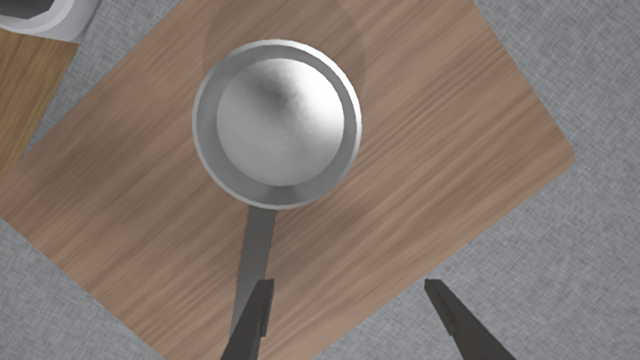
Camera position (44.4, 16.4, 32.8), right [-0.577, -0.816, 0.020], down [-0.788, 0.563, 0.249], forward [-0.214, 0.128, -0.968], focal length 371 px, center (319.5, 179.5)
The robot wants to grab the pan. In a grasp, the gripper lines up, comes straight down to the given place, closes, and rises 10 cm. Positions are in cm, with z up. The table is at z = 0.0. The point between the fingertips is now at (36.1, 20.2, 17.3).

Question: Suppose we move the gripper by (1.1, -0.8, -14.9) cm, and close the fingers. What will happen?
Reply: It swings in the fingers, since they grip too far from its center of mass.

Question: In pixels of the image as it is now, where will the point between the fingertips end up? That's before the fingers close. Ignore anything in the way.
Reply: (332, 177)

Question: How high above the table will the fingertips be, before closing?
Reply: 2.3 cm

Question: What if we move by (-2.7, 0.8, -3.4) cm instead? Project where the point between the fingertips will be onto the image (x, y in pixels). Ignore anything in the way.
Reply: (358, 294)

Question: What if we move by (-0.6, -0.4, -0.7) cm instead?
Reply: (361, 280)

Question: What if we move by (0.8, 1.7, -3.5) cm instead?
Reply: (310, 255)

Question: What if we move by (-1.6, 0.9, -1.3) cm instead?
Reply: (350, 302)

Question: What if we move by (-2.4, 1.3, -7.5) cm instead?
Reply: (342, 261)

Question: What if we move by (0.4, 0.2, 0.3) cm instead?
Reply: (341, 282)

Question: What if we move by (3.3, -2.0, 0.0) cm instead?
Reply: (345, 205)

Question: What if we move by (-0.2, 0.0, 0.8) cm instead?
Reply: (354, 295)
